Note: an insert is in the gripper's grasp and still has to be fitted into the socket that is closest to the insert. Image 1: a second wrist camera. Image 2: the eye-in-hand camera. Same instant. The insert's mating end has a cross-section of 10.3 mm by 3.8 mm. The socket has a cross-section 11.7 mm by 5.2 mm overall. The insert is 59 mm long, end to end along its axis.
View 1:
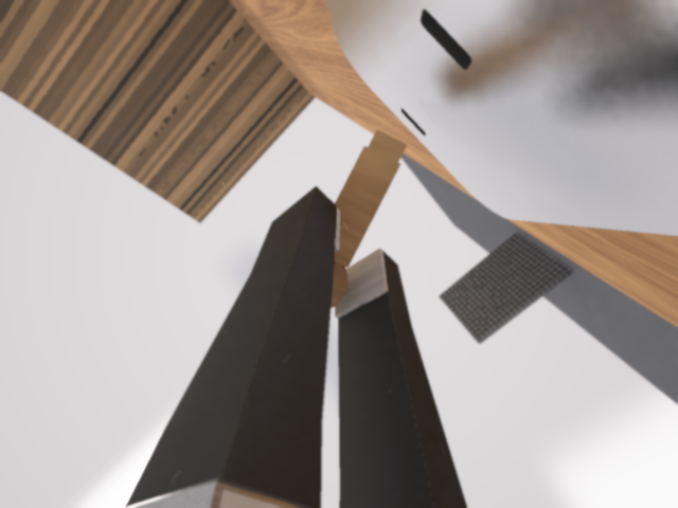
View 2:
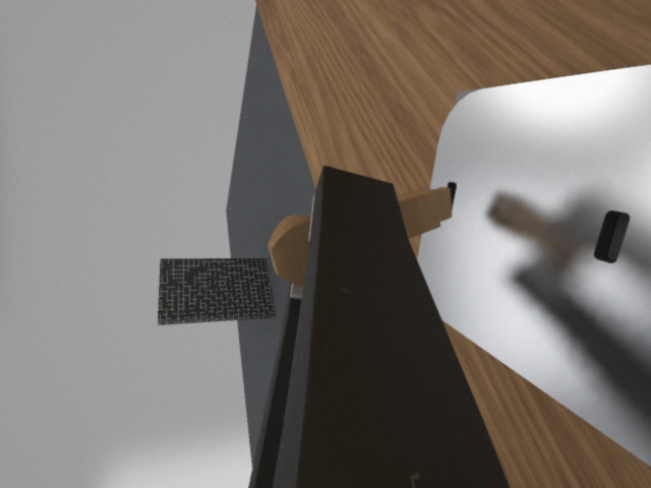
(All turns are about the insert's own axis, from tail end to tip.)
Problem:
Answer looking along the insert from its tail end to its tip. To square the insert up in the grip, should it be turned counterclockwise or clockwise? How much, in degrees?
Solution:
clockwise, 30°
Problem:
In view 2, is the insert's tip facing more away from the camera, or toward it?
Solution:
away
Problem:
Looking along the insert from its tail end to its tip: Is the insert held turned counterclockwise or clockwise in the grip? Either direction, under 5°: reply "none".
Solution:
counterclockwise
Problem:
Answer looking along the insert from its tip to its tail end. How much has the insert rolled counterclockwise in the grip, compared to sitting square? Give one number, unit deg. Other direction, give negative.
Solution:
-30
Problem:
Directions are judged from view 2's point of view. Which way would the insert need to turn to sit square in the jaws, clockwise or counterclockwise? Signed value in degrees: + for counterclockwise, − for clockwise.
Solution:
-30
